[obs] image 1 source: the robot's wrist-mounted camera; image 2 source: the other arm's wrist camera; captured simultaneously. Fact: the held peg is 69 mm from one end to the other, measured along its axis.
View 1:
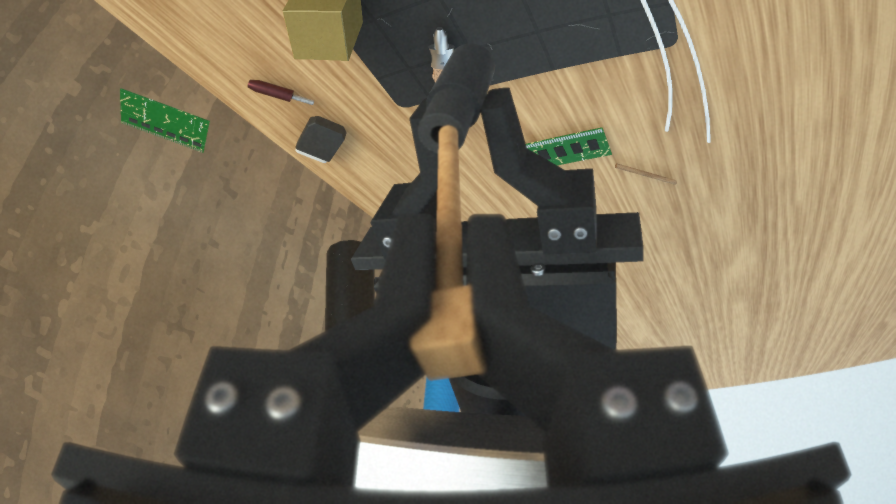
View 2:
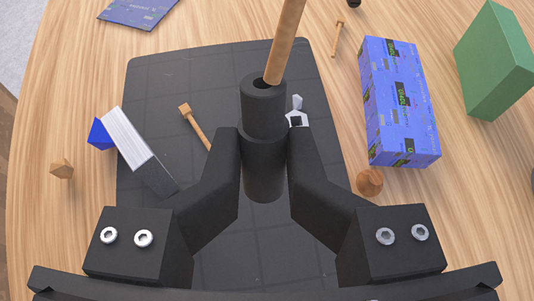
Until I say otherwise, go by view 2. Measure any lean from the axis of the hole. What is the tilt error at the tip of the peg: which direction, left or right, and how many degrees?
Left, 12.8°
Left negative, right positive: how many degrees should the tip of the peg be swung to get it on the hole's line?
12.8°
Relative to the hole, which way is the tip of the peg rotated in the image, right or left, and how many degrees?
Left, 12.8 degrees
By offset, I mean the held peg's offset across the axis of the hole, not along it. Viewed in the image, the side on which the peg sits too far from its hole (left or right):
Right
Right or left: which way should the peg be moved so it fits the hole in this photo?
left
